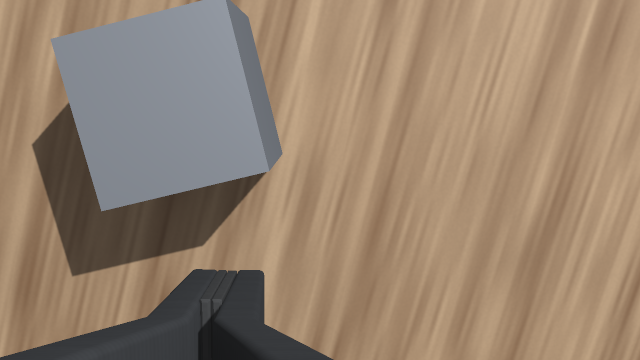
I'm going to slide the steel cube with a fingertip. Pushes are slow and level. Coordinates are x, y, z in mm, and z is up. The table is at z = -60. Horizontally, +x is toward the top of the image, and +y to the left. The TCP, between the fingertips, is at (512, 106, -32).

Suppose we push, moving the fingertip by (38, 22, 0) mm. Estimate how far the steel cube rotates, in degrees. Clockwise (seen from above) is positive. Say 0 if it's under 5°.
30

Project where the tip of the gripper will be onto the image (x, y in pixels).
(119, 143)

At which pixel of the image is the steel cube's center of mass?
(182, 104)

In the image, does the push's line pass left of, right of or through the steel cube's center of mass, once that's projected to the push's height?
Left of it
